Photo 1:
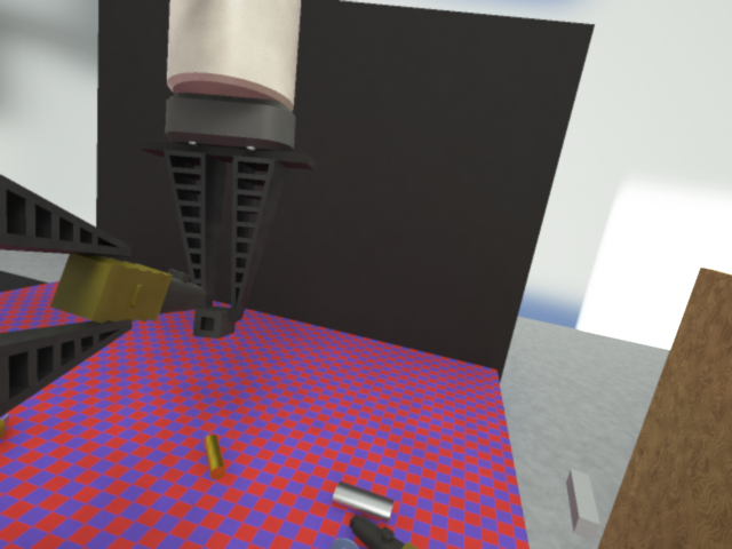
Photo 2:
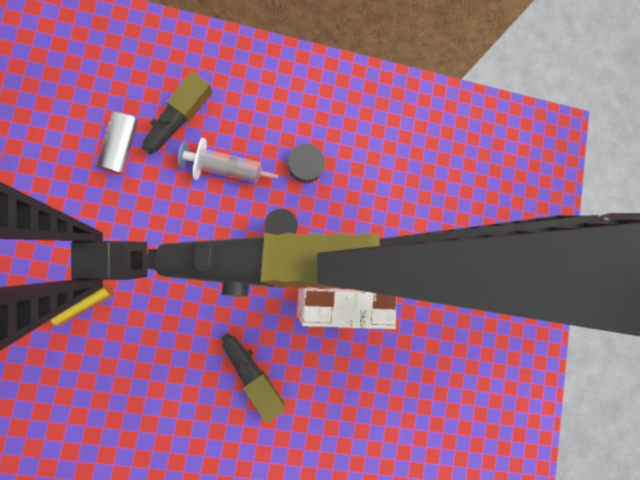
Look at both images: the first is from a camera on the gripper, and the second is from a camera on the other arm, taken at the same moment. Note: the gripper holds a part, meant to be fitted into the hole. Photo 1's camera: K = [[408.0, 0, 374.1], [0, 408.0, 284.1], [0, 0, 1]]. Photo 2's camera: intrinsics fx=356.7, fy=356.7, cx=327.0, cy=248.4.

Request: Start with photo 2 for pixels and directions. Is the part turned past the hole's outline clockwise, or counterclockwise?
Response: clockwise

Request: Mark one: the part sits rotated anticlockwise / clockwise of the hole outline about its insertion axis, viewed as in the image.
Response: clockwise

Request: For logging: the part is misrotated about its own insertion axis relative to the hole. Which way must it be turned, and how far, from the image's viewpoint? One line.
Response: counterclockwise 12 degrees

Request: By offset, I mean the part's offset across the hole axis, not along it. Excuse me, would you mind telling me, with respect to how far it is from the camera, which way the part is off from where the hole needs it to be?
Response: Too near the camera

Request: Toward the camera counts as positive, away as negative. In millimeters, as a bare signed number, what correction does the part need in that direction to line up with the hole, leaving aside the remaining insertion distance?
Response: -16.7

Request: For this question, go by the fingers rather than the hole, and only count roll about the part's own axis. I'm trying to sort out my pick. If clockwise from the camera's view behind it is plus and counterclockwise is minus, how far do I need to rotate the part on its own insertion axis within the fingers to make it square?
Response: -17°

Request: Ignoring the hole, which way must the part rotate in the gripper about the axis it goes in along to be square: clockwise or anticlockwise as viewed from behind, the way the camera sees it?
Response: anticlockwise

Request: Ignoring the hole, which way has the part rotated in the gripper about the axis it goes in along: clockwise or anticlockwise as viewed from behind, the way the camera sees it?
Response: clockwise

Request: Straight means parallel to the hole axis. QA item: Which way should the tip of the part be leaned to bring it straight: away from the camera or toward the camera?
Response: The tip should be leaned 5° toward the camera.

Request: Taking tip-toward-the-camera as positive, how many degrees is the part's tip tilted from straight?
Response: -5 degrees

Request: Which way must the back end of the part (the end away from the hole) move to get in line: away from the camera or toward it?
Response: Away from the camera
